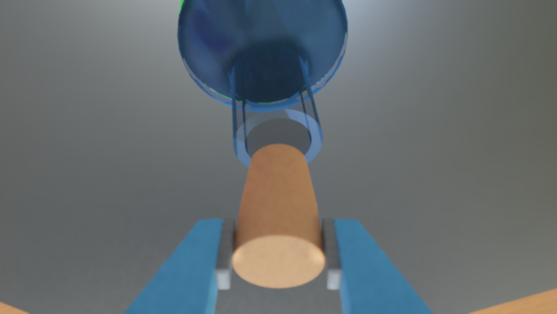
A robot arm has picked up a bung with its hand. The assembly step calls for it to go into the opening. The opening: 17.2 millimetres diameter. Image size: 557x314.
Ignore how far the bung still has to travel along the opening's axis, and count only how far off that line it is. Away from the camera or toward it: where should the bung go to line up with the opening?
Away from it
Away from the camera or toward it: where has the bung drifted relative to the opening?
Toward it
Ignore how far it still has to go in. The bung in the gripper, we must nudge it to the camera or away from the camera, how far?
Away from the camera, 1.7 mm.
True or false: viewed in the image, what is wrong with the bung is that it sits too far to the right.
False
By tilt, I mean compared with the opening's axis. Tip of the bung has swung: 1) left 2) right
2
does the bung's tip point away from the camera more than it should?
yes
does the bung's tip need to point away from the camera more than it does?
no
